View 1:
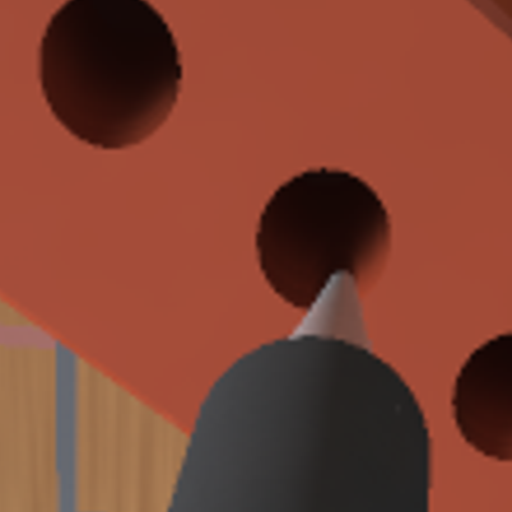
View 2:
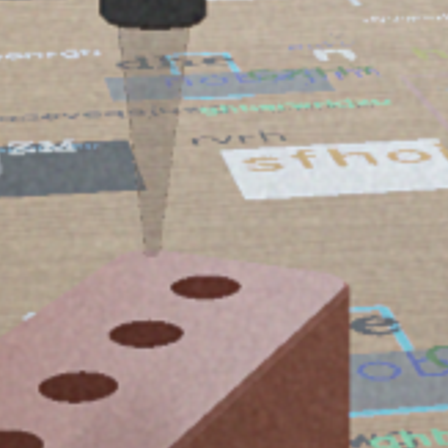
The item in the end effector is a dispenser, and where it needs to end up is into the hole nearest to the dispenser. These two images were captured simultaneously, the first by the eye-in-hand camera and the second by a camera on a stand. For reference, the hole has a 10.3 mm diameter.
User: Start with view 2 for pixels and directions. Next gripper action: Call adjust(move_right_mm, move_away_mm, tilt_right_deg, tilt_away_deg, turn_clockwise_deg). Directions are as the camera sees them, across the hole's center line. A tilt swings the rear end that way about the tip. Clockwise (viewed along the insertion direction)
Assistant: adjust(-1.0, 1.2, -1, -4, 0)
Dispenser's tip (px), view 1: (342, 286)
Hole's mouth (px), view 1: (323, 242)
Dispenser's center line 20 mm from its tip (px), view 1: (324, 386)
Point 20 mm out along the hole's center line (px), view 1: (321, 341)
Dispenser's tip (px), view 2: (152, 254)
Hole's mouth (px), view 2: (146, 333)
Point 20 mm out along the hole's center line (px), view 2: (143, 192)
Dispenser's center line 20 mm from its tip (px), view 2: (153, 108)
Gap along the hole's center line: 11.7 mm
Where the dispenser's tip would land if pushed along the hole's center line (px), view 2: (153, 337)
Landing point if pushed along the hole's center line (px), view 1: (342, 231)

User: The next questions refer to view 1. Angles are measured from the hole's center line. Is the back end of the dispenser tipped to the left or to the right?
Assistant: left
